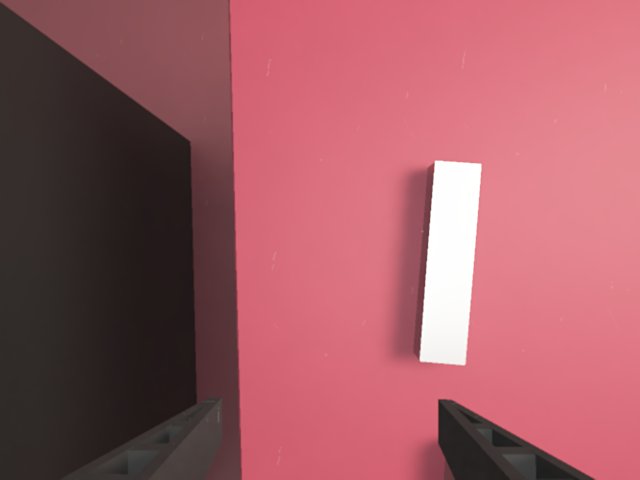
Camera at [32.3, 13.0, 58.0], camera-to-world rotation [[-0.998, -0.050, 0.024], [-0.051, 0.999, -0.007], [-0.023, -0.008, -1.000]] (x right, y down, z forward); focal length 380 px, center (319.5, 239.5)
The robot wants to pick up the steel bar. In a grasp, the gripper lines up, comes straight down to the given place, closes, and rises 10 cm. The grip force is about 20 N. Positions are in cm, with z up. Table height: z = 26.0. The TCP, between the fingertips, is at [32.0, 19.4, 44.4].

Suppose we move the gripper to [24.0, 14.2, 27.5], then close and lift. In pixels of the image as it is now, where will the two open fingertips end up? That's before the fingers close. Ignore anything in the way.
[384, 262] and [481, 262]

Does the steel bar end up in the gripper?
Yes.
